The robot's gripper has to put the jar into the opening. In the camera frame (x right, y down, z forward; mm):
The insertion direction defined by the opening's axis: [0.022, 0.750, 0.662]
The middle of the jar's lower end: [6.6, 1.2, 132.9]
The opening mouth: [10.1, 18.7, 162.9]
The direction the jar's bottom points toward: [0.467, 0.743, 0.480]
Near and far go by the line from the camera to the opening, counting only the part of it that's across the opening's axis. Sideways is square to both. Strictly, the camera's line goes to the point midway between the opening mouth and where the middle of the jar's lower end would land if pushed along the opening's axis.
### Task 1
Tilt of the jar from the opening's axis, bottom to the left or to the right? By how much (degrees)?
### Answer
27.0° right

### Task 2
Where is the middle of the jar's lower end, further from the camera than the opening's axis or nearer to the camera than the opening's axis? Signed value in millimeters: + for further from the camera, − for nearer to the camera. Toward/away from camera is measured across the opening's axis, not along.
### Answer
-11.1

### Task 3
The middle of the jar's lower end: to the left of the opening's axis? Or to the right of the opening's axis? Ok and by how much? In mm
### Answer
2.1 mm left

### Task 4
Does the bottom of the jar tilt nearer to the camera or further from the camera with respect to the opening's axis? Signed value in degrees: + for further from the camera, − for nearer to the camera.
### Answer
-6.8
